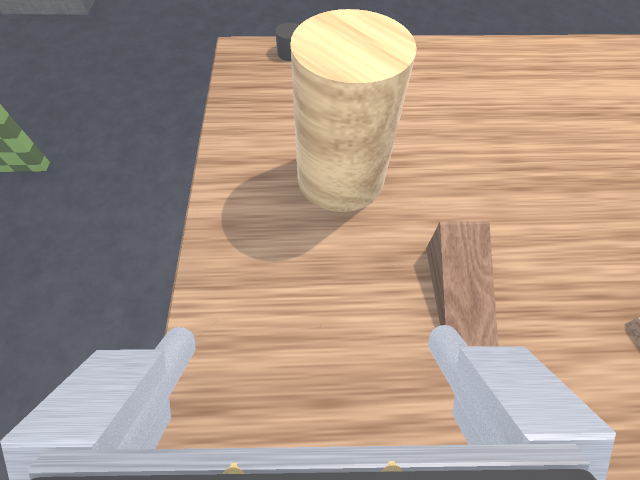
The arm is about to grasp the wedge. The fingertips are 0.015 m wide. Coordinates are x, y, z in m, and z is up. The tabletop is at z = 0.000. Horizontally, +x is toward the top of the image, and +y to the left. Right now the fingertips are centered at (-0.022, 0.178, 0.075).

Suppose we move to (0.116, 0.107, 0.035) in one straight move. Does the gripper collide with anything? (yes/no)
yes

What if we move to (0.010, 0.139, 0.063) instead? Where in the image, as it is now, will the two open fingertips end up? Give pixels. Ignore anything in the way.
(296, 283) and (492, 282)

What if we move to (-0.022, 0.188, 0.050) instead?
(189, 357) and (393, 355)

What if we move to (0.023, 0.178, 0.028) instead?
(230, 287) and (395, 287)

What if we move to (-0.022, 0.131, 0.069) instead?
(311, 346) and (533, 344)
